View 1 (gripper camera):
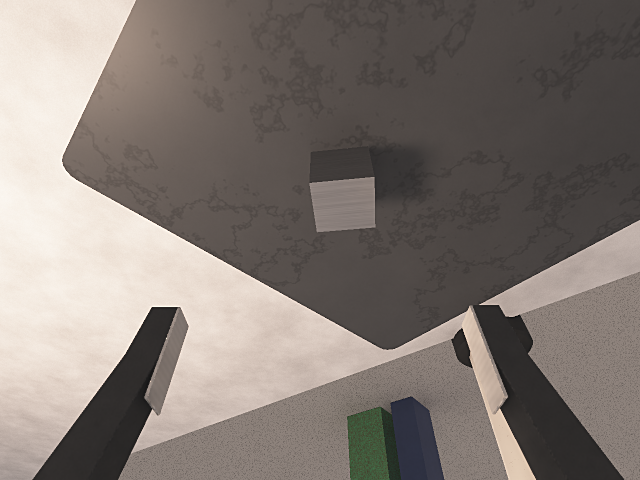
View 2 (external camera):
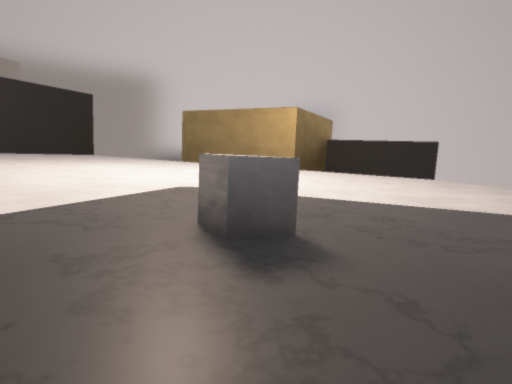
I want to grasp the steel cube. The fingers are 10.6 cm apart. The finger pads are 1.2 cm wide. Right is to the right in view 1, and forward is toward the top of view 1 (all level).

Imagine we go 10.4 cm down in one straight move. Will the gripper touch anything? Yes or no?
No
